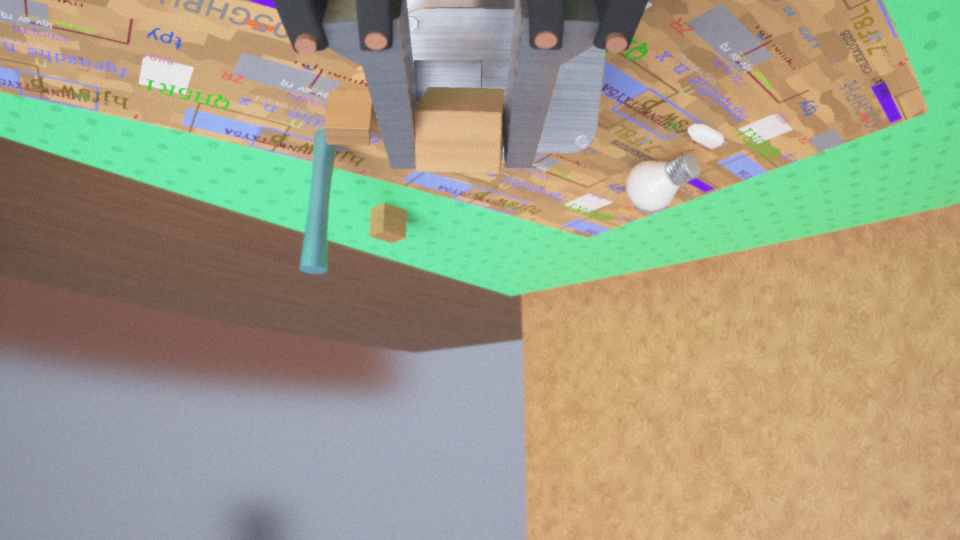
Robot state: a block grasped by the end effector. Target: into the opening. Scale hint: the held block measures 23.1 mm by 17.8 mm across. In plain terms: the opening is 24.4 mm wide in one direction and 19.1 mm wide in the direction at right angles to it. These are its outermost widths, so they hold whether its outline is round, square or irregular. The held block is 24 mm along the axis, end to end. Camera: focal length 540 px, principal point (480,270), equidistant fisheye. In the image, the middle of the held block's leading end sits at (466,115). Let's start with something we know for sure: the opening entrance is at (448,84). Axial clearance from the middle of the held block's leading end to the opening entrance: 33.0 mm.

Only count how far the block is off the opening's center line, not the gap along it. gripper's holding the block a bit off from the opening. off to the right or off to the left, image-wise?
to the right
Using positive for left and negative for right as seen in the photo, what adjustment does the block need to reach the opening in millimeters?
+6.3 mm
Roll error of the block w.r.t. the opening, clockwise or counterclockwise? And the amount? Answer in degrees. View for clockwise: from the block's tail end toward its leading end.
0°
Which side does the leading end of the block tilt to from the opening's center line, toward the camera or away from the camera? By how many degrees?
2° away
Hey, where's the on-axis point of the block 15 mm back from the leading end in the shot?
(461,131)
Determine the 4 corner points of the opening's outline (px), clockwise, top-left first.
(413,59), (482,59), (481,109), (415,109)
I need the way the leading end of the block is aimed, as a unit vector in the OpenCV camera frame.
[0.08, -0.56, 0.82]
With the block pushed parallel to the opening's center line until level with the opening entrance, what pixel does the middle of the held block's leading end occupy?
(465,84)
